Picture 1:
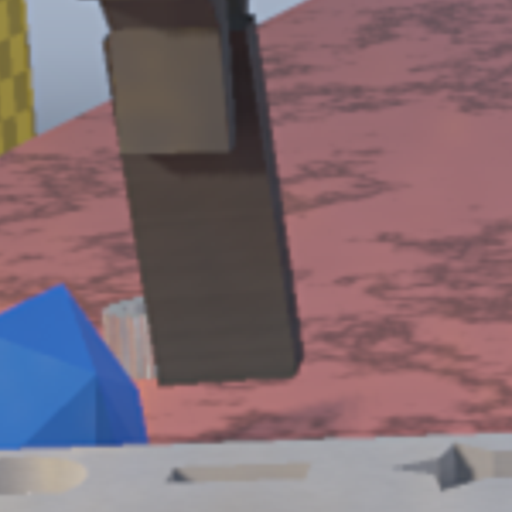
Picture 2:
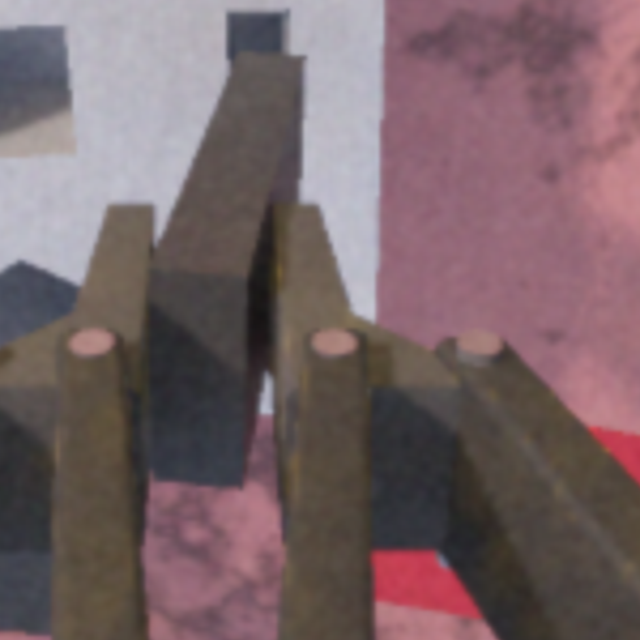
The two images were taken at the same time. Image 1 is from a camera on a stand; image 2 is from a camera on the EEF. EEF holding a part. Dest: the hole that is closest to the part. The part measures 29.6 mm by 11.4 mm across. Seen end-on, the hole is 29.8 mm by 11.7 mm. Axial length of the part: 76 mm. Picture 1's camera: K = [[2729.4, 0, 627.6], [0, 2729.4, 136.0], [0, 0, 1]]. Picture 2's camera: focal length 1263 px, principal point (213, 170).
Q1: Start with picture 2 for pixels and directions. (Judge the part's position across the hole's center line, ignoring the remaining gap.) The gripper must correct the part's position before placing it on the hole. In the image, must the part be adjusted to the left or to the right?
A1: To the left

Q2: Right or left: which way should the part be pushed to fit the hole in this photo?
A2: It should be pushed to the left.

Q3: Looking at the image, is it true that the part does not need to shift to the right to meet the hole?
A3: Yes

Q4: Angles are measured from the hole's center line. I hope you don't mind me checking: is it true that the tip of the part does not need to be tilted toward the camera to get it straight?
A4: No

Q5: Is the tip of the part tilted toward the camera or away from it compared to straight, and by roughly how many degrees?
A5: Away from the camera, 4°

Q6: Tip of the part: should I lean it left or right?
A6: Left.
